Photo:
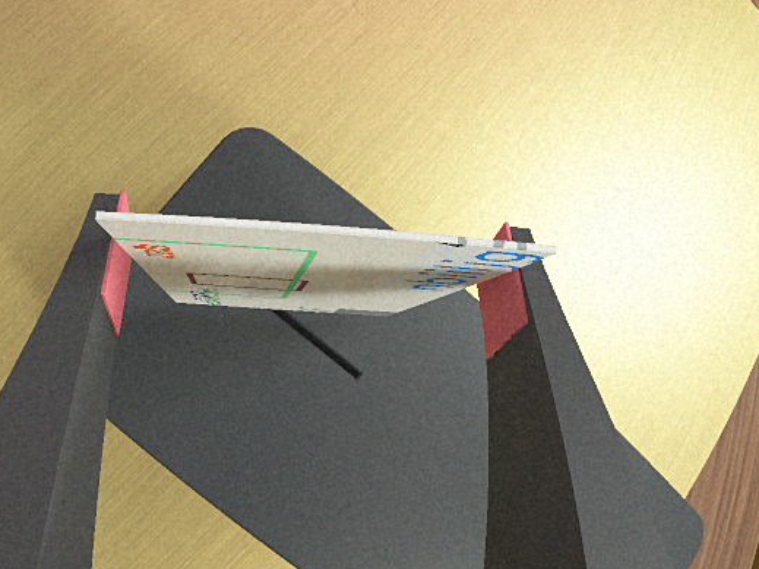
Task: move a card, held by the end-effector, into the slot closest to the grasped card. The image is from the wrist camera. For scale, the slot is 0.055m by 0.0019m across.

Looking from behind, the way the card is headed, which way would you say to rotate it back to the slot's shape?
Clockwise.
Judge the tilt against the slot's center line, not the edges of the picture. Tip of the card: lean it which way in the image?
Left
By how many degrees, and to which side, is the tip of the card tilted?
3° to the right
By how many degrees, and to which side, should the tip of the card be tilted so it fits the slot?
3° to the left
